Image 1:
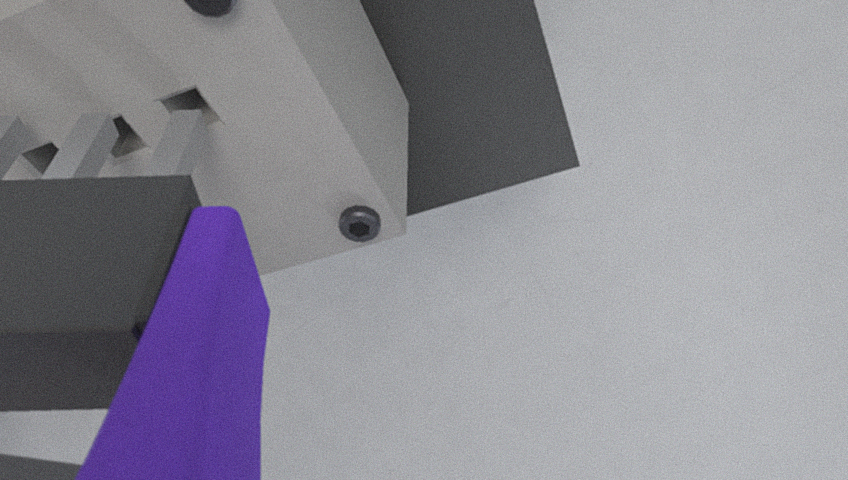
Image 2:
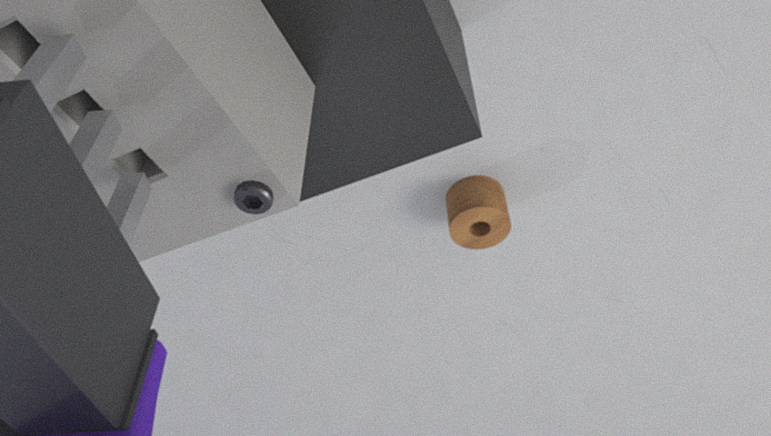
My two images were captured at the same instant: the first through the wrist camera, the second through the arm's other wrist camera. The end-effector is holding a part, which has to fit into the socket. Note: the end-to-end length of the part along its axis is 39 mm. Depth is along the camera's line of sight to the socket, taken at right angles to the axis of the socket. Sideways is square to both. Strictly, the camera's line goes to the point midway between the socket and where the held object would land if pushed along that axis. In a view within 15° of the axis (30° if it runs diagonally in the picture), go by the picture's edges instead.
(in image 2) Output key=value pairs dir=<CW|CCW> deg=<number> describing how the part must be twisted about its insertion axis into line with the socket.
dir=CCW deg=19
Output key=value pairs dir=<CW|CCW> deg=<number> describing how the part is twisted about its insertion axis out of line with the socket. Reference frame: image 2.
dir=CW deg=19
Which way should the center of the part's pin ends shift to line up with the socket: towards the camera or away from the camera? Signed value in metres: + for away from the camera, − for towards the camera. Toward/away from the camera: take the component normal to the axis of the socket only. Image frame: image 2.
0.0029
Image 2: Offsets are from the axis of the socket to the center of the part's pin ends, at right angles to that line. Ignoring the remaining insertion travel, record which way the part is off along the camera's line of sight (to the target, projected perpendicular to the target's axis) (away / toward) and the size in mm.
Toward, 2.9 mm
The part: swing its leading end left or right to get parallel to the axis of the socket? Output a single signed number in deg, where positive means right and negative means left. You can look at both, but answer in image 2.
0
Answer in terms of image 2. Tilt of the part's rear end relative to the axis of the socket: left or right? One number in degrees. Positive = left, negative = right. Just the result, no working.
0
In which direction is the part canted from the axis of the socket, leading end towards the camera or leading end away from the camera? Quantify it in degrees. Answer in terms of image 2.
0°
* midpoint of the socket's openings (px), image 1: [116, 140]
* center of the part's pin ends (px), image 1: [100, 124]
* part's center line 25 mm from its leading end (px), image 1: [20, 263]
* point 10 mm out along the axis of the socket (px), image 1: [91, 187]
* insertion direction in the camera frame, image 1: [-0.01, -0.71, 0.70]
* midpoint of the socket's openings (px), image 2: [82, 113]
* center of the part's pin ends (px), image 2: [105, 120]
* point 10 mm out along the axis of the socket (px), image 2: [56, 155]
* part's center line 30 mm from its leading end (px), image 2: [19, 280]
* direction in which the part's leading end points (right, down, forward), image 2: [-0.01, -0.71, 0.70]
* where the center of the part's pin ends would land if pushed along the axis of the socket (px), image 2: [110, 112]
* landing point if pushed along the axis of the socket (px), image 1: [106, 114]
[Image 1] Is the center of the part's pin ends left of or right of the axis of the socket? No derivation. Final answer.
left
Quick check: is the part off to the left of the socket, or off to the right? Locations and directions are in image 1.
It's off to the left.
